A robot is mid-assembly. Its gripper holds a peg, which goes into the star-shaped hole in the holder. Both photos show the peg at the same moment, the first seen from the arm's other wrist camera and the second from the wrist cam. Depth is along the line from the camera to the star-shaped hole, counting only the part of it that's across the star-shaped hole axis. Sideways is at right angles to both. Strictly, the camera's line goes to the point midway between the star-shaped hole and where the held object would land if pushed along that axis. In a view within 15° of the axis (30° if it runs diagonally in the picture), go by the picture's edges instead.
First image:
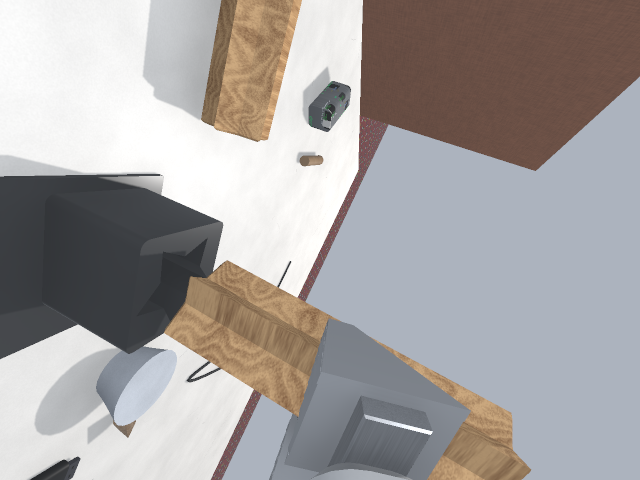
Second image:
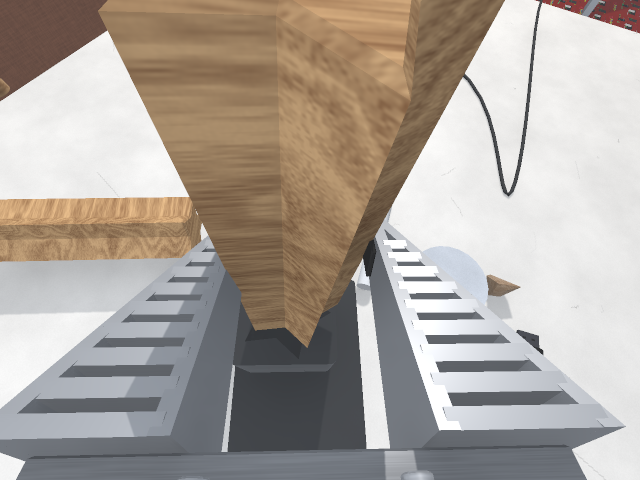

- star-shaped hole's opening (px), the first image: [180, 281]
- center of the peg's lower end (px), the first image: [199, 298]
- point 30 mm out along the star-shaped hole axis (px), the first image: [232, 308]
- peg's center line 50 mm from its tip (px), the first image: [287, 350]
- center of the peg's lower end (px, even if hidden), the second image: [293, 304]
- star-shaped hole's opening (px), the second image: [284, 312]
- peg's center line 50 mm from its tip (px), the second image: [295, 269]
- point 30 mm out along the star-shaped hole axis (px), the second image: [280, 297]
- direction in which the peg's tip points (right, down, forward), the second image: [-0.09, 0.43, 0.90]
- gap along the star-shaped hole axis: 11 mm
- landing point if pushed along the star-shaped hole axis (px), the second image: [294, 309]
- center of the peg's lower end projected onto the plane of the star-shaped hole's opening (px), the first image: [180, 289]

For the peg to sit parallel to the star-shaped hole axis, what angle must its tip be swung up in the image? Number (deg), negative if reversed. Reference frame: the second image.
0

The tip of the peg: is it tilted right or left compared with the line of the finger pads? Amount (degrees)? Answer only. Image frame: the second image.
left, 3°

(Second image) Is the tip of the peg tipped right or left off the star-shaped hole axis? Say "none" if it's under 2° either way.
left

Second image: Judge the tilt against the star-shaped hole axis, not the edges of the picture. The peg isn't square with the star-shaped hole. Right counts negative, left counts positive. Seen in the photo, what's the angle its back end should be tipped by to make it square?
3°

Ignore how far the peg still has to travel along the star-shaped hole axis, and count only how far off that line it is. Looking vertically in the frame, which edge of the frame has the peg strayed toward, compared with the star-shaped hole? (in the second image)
The top edge
